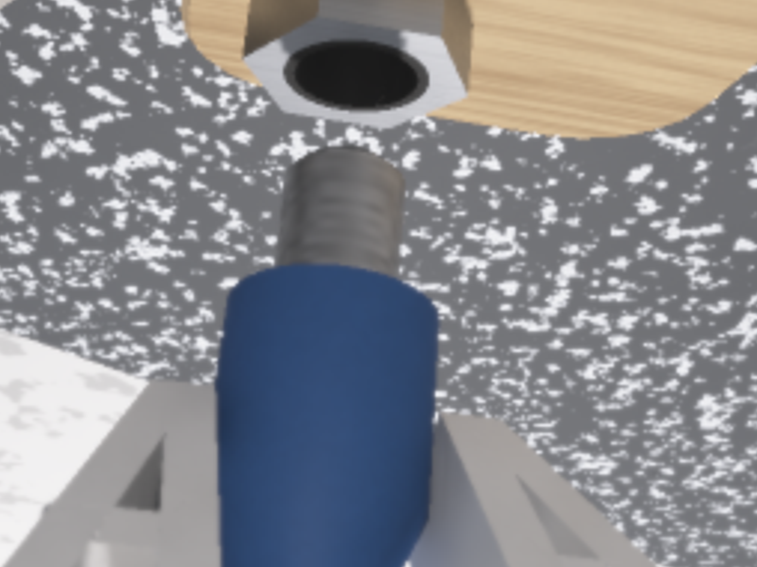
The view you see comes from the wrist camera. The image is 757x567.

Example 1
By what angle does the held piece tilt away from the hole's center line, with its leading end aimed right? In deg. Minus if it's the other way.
0

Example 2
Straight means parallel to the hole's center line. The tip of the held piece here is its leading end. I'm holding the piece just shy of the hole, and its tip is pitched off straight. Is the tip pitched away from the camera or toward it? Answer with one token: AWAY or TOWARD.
AWAY

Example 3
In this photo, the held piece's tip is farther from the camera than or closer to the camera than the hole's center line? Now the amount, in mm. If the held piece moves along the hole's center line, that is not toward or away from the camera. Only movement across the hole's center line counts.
0.0 mm
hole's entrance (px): (355, 77)
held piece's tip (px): (346, 168)
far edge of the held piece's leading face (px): (343, 190)
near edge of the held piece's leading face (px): (348, 144)
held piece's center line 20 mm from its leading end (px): (324, 383)
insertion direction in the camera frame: [0.13, -0.95, 0.28]
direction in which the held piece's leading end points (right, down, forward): [0.13, -0.89, 0.43]
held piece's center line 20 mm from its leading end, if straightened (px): (322, 395)
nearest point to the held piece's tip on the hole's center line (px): (346, 168)
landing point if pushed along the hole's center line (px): (355, 77)
